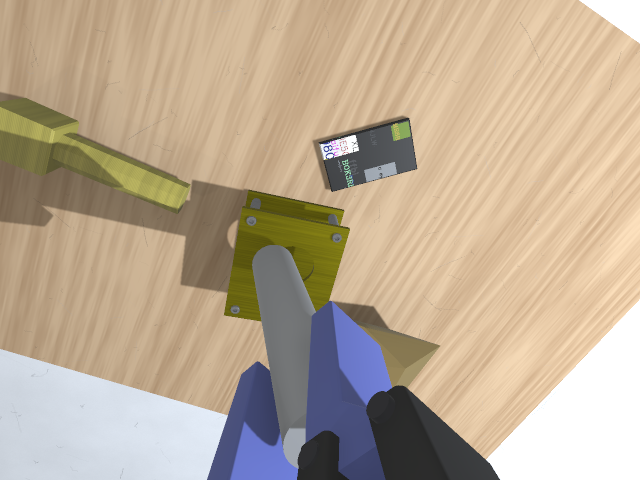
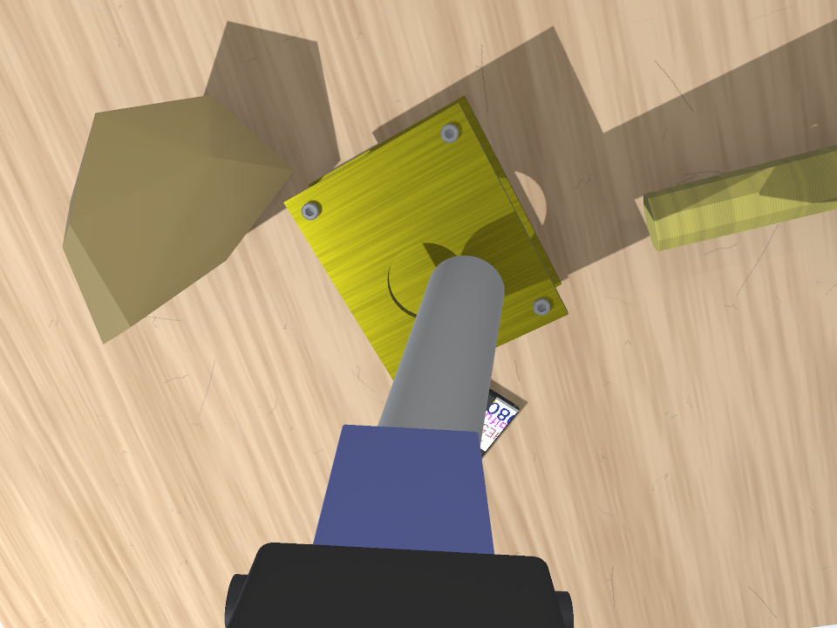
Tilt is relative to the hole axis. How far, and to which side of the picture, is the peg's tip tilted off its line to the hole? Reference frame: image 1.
9° to the left

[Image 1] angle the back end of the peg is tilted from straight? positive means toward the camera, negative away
+6°

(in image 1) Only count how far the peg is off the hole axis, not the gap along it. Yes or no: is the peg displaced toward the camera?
Yes

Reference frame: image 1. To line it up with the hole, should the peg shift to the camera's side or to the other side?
the other side

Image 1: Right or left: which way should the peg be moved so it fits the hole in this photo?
right
